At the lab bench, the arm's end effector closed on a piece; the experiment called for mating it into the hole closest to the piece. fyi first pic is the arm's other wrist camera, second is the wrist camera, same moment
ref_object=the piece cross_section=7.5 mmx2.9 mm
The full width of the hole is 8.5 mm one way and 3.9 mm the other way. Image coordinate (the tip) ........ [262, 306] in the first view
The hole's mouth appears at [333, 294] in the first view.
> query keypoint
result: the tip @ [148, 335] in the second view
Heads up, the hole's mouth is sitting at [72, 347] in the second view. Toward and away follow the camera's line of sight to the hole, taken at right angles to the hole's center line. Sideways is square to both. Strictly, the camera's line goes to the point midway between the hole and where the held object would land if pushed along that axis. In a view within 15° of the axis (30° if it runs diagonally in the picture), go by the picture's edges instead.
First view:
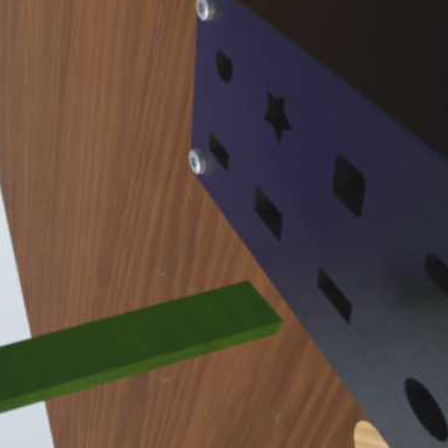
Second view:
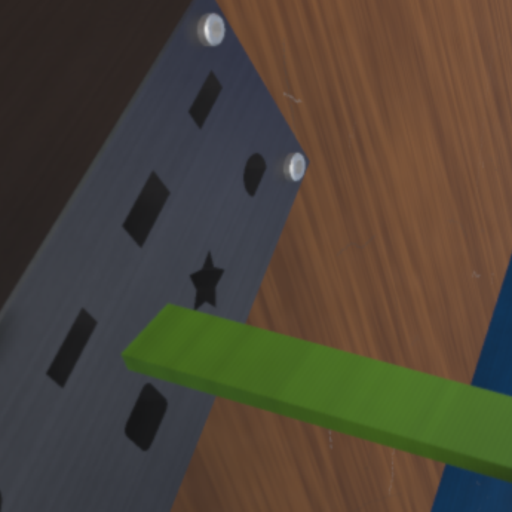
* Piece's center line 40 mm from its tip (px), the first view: [21, 372]
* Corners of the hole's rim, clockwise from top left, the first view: [319, 265], [352, 305], [349, 326], [316, 285]
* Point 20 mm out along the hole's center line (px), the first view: [200, 305]
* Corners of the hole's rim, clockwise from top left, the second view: [82, 306], [97, 322], [62, 388], [45, 373]
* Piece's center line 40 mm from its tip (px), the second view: [441, 418]
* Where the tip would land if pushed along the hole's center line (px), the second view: [68, 338]
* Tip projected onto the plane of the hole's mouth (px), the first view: [331, 300]

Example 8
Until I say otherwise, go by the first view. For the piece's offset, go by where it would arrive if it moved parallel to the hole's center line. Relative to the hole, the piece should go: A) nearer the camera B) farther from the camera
A

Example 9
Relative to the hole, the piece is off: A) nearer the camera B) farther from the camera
B

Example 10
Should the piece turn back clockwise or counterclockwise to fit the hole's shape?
counterclockwise

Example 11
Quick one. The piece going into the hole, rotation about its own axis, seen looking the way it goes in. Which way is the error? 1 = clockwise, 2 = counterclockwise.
1

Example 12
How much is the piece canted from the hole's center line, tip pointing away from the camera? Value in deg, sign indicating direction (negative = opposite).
12.6

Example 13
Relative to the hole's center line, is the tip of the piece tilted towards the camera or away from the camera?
Away

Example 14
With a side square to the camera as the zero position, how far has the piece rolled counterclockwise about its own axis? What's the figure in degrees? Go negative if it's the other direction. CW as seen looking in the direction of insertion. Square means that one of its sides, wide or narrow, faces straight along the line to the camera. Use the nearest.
29.9

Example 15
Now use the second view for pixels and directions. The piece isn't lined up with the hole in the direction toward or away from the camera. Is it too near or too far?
Too near
